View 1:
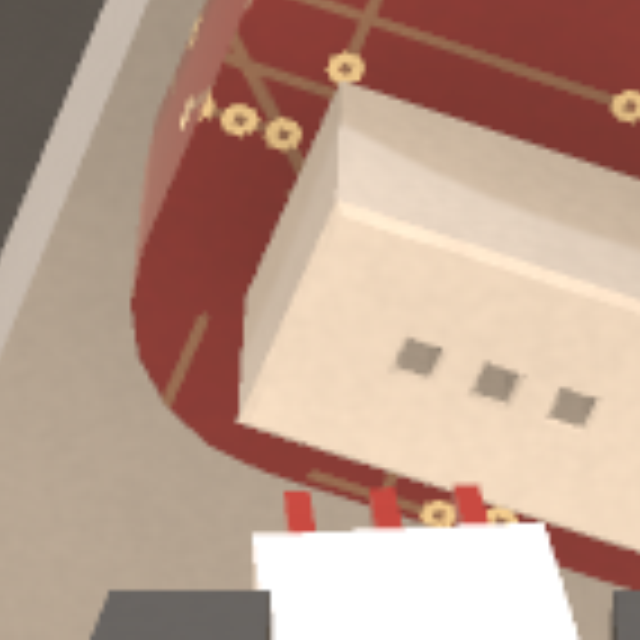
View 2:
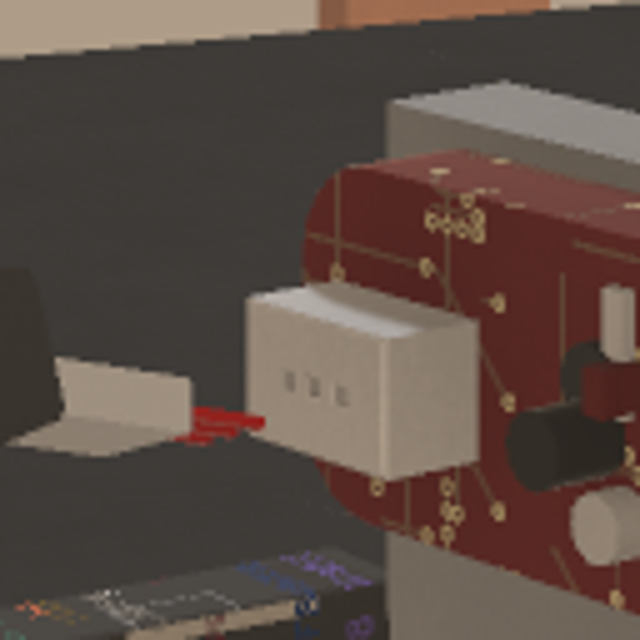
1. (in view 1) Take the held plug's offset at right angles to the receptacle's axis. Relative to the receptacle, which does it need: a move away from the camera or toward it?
toward
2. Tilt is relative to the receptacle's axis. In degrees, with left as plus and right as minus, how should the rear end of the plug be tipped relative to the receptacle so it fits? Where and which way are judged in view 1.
+5.0°
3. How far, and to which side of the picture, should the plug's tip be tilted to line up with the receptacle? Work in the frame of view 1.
5.0° to the right
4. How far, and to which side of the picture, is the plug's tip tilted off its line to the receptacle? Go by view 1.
5.0° to the left
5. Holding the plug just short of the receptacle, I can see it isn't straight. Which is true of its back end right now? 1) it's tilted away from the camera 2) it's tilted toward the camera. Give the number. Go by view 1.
2
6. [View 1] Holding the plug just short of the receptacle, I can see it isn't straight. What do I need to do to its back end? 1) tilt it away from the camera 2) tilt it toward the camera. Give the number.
1
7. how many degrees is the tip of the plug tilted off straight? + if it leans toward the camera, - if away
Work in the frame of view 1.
-15.8°
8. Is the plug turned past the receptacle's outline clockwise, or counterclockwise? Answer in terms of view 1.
counterclockwise
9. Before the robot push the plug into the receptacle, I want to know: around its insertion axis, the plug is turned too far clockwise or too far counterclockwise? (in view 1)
Too far counterclockwise
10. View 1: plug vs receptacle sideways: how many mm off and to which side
4.8 mm, left
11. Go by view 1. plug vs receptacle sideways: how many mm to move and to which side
4.8 mm, right
